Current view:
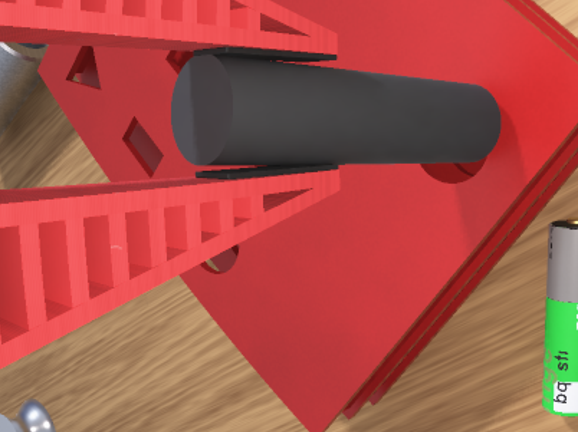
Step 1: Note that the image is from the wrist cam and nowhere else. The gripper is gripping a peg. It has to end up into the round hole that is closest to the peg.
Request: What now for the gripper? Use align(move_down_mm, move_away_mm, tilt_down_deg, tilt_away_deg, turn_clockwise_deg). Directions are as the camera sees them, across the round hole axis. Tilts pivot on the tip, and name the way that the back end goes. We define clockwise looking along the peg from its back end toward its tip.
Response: align(3.9, 6.3, 3, -11, 0)
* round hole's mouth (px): (450, 141)
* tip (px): (468, 123)
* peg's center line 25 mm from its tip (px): (394, 119)
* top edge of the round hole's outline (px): (448, 98)
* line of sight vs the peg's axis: 36°
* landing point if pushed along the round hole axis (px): (474, 122)
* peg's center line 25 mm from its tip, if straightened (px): (414, 125)
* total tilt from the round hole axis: 11°
